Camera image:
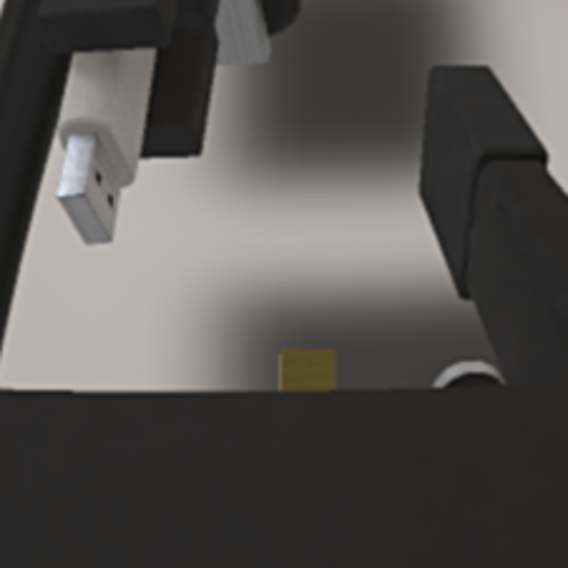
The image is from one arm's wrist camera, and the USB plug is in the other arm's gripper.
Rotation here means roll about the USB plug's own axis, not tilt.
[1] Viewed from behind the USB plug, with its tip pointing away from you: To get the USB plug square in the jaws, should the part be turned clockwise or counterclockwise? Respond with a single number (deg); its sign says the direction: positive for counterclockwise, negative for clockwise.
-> +5
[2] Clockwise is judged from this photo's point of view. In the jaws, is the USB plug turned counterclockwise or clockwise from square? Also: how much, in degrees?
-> counterclockwise, 5 degrees
